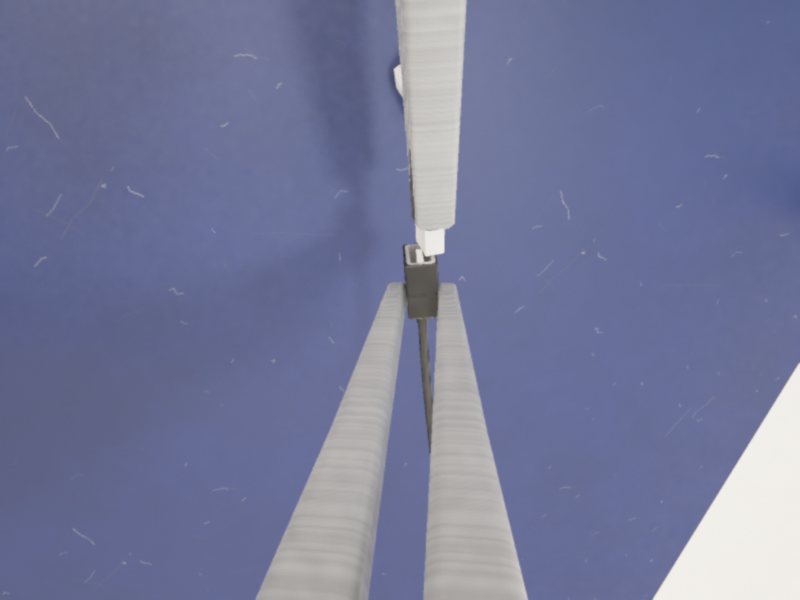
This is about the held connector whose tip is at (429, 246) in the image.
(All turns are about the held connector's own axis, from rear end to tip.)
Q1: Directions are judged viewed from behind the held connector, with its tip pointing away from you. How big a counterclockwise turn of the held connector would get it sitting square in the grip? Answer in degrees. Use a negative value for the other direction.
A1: -12
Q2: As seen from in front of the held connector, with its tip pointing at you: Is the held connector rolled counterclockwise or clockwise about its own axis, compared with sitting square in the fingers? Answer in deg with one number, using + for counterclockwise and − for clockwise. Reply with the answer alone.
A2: -12
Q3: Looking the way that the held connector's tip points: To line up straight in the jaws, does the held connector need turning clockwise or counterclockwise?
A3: Clockwise
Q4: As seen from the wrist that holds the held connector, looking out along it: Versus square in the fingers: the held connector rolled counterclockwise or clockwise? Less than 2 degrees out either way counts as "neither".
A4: Counterclockwise
